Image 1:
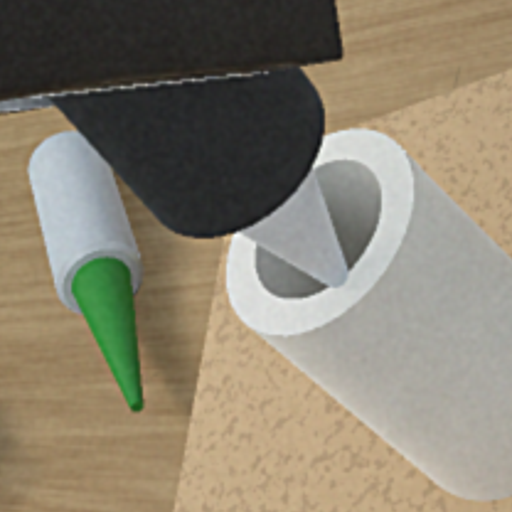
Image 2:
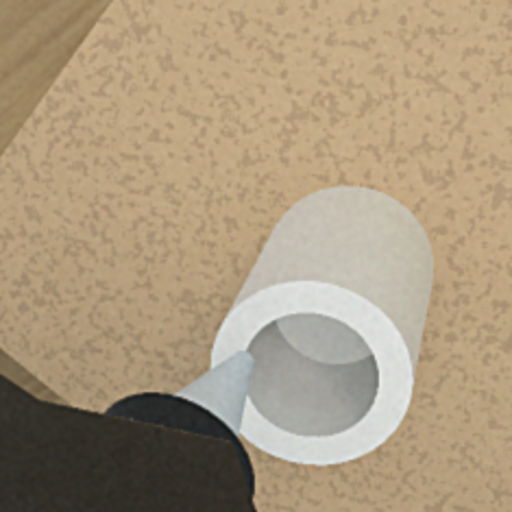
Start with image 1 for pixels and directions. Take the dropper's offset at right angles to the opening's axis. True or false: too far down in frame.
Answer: True

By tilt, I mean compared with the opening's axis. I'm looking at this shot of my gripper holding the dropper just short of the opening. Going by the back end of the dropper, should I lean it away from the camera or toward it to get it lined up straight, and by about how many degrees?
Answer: Away from the camera, 9°

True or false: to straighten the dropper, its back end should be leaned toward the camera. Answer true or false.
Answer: false

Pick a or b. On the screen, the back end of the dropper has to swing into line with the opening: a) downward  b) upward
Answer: a

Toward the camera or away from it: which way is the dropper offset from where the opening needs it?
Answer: Toward

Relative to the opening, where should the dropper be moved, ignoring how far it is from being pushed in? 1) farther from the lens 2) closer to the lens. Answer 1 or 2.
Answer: 1

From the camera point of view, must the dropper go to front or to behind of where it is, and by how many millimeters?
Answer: To behind, 7.2 mm
